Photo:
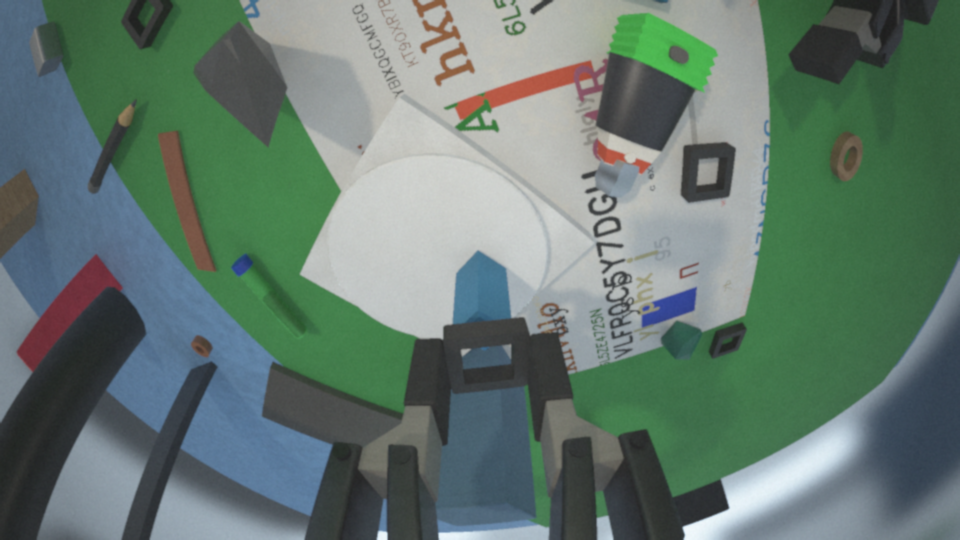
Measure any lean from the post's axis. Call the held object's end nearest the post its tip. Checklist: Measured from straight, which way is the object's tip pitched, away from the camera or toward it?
The tip is pitched 6° away from the camera.
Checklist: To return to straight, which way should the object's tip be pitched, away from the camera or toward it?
The tip should be pitched 6° toward the camera.
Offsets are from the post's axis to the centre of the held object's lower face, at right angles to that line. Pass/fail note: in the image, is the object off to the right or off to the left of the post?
Off to the right
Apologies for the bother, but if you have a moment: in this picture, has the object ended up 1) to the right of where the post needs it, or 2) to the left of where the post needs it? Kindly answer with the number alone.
1
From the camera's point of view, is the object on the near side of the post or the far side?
The near side.
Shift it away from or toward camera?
Away
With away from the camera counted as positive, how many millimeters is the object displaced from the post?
-1.5 mm
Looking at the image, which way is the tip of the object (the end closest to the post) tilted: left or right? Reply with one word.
left
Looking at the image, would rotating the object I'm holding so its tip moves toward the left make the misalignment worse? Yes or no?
Yes
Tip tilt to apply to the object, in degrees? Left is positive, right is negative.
-5°
